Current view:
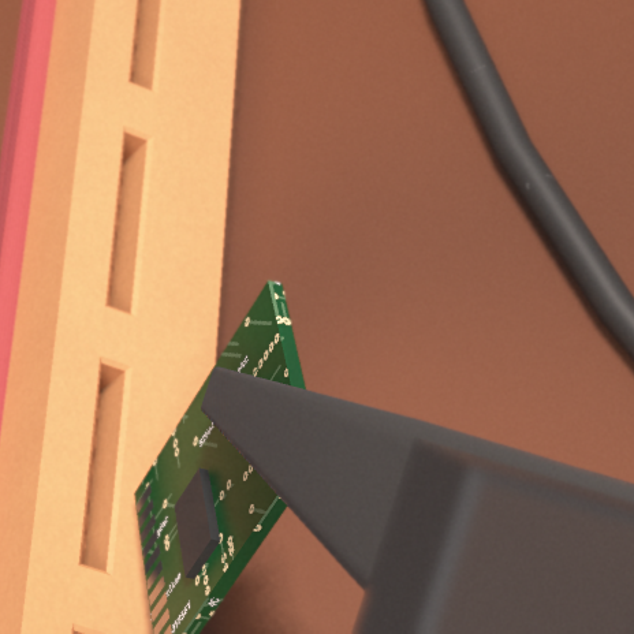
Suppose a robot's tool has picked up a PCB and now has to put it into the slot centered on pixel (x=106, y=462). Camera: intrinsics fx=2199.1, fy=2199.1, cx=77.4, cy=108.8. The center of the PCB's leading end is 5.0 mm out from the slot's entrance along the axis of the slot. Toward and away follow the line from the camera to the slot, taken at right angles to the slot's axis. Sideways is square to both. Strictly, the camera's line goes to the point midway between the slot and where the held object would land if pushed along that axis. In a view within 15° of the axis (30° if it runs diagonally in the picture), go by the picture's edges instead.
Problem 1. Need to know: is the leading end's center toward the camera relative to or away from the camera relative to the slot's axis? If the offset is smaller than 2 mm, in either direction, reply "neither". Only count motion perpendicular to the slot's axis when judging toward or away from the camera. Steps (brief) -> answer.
Leading end at [151, 580], slot at [106, 462]
Gap along the axis ≈ 5.0 mm
Pushed straight in, it lands at [128, 595]
Its miss has a component of 54.8 px toward the camera
Scale that way ≈ 7.74 px/mm
Offset = 54.8 / 7.74 = 7.1 mm
Final answer: toward
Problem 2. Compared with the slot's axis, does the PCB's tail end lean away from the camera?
yes
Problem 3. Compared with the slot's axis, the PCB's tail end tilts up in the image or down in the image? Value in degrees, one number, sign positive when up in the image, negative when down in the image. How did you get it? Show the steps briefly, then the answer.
Leading end at [151, 580]
30 mm back along its center line: [279, 387]
If it were straight, that would be at [312, 479]
The difference has a component of 94.1 px up in the image
At about 10.87 px/mm, that's 94.1 / 10.87 = 8.7 mm
Its tail end leans asin(8.7 / 30) = 17° that way, so its leading end points down in the image
Final answer: +17
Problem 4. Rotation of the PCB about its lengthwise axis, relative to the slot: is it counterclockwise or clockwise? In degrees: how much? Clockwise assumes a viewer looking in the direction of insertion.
counterclockwise, 3°
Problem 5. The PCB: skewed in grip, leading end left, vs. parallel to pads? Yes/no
no
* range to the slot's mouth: 23.9 cm
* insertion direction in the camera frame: [-0.47, 0.47, 0.75]
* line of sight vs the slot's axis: 36°
